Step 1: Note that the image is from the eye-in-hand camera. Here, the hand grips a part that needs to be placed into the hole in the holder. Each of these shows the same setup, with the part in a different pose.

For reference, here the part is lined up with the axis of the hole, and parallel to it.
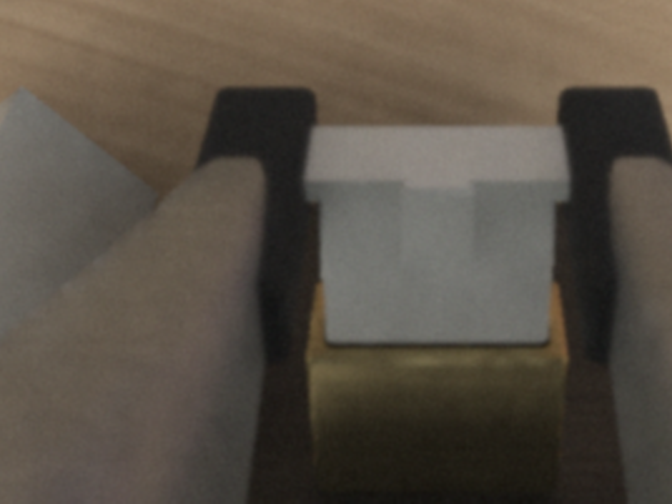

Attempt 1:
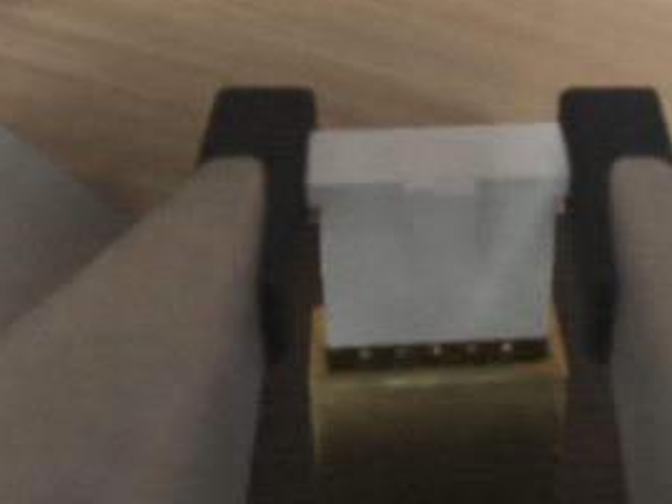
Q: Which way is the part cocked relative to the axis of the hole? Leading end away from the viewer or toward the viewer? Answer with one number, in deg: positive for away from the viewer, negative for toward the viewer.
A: 0

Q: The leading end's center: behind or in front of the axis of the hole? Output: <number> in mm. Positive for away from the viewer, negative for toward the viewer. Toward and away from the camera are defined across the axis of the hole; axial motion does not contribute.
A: 0

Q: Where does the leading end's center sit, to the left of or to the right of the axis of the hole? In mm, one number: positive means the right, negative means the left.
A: 0

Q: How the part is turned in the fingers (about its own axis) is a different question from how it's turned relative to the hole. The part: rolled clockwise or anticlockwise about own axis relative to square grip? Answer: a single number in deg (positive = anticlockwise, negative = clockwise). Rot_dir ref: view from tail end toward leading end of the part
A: +4

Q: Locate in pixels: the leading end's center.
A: (435, 317)

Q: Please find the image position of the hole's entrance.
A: (436, 337)

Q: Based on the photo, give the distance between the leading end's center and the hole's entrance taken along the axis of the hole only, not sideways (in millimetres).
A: 2

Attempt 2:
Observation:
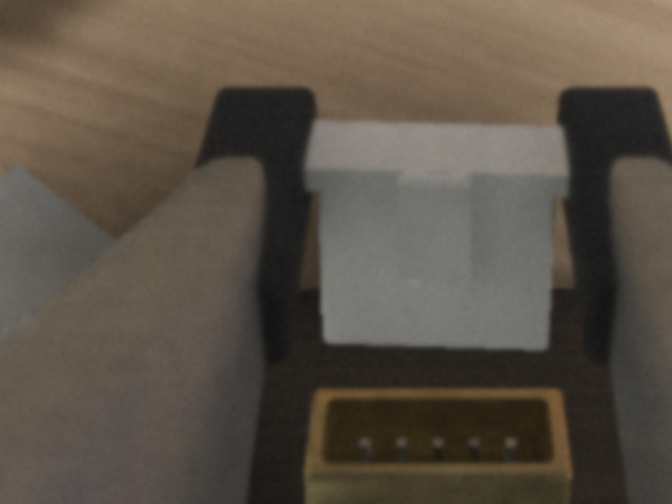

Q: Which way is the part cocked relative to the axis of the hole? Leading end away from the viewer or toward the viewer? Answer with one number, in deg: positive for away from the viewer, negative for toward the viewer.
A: -3

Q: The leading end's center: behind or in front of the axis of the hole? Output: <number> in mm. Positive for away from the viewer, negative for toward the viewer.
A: +4

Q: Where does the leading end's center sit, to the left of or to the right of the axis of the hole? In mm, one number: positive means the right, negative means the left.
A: 0

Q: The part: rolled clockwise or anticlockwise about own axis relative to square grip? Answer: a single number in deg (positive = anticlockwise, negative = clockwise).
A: -2

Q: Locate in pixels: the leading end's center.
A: (436, 323)

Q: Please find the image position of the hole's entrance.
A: (437, 429)

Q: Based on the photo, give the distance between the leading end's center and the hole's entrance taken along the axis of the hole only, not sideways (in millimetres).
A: 7

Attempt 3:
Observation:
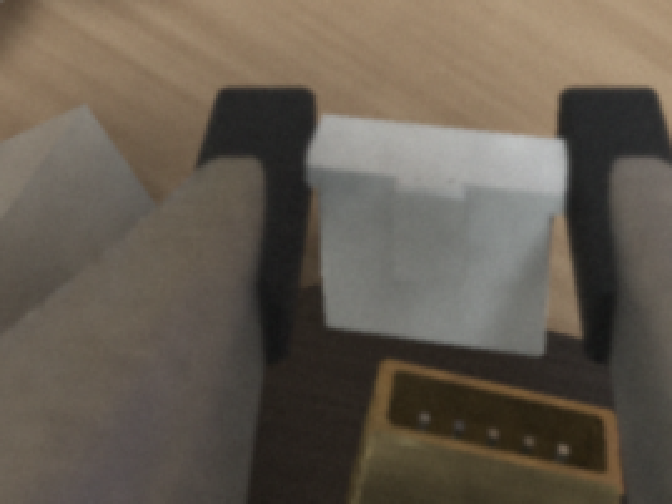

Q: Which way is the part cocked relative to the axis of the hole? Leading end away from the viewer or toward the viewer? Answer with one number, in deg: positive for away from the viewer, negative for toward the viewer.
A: +9

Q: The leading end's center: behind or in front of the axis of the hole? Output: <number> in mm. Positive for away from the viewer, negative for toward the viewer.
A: +1

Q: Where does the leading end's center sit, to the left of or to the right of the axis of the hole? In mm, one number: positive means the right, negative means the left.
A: -7

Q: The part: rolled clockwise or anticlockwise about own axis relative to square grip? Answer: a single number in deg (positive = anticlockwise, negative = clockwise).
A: -9

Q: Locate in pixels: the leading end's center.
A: (437, 316)

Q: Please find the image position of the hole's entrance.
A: (498, 420)

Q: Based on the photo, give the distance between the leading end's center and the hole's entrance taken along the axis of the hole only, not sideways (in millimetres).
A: 7
